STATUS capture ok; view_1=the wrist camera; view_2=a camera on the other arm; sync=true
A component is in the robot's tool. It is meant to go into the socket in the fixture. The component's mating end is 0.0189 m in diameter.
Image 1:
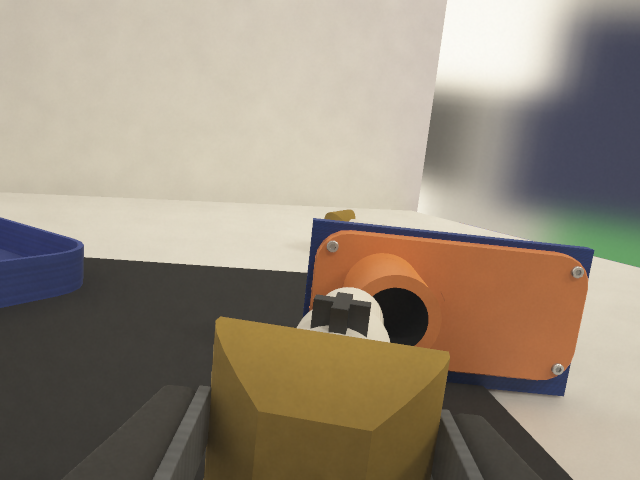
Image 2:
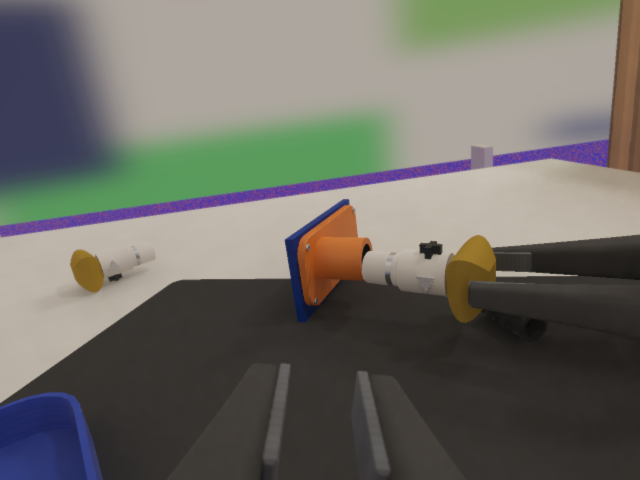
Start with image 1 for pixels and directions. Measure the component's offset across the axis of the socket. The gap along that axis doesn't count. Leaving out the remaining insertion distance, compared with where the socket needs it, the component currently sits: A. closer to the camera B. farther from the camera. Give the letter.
A

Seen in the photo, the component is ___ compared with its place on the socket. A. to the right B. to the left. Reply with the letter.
B

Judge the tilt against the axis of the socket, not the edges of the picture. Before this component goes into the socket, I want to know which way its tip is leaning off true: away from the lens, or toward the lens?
Away from the lens

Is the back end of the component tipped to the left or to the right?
left

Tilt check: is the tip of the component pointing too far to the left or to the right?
right
